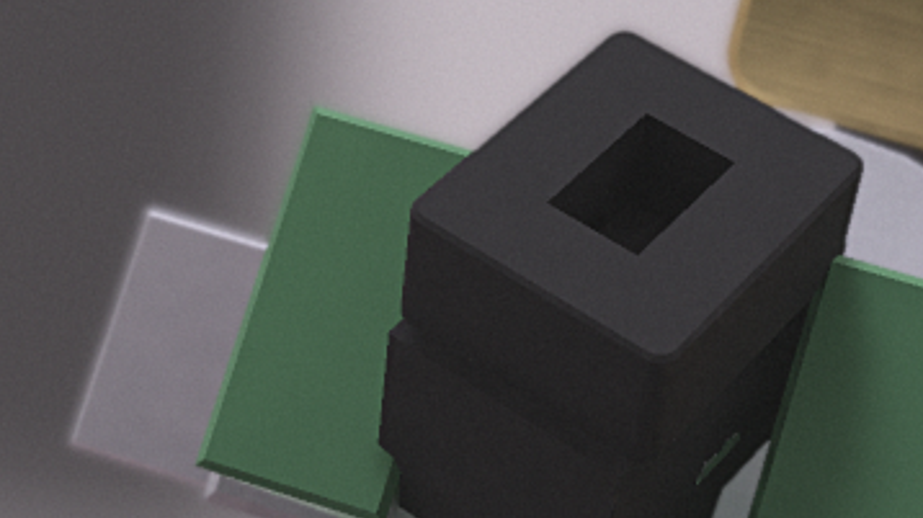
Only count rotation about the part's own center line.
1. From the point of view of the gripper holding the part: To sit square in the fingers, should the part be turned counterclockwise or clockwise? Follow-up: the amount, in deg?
clockwise, 18 deg
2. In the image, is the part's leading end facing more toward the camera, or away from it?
toward
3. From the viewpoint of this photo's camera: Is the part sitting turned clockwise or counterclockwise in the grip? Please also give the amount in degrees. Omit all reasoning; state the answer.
clockwise, 18 deg
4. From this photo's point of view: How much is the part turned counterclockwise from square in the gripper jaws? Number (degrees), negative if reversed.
-18
